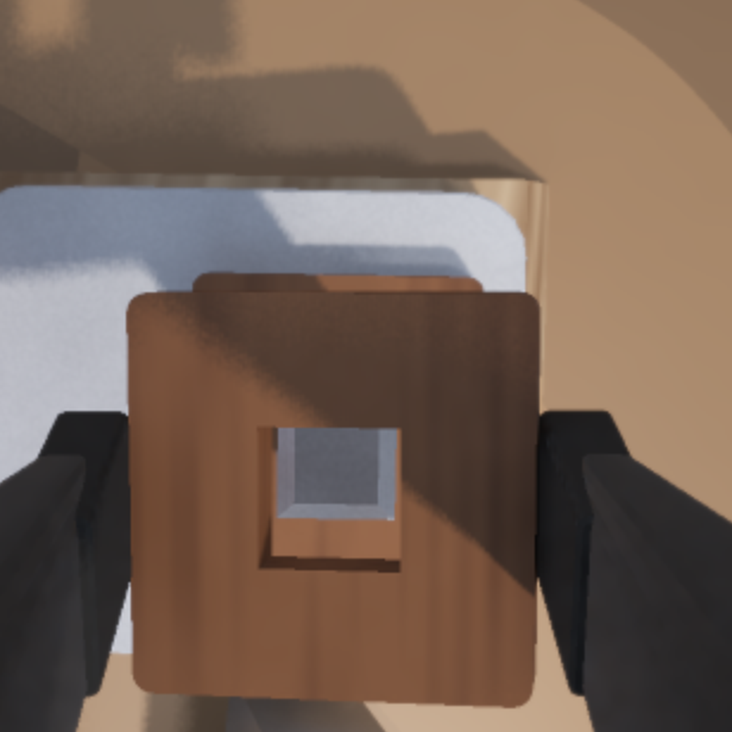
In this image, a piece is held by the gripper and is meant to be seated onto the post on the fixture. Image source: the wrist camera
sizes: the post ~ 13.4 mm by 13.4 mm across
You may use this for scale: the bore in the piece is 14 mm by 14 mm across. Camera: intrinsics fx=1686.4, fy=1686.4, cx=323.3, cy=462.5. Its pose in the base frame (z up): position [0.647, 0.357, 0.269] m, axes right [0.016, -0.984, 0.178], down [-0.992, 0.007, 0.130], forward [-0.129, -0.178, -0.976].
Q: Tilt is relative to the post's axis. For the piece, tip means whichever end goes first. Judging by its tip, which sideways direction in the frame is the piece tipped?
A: Right
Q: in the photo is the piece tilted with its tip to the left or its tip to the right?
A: right
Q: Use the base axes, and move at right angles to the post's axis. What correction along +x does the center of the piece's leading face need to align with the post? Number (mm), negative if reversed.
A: 0
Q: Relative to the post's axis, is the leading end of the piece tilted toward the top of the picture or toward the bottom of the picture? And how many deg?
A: 0°
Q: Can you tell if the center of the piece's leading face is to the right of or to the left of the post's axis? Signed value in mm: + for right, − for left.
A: 0
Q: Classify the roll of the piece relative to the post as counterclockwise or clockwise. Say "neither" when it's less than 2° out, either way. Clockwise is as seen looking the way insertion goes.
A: neither
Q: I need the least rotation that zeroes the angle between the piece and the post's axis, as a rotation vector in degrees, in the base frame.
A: [9, 0, 0]
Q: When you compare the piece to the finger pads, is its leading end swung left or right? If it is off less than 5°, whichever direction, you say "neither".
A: right
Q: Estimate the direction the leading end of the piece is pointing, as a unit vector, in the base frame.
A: [0.00, -0.34, -0.94]
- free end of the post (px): (336, 462)
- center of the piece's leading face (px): (339, 489)
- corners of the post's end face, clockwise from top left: (295, 420), (379, 421), (377, 504), (294, 503)
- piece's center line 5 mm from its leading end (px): (331, 496)
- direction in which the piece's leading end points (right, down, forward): [0.16, -0.12, 0.98]
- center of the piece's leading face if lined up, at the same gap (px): (337, 485)
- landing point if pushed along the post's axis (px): (339, 466)
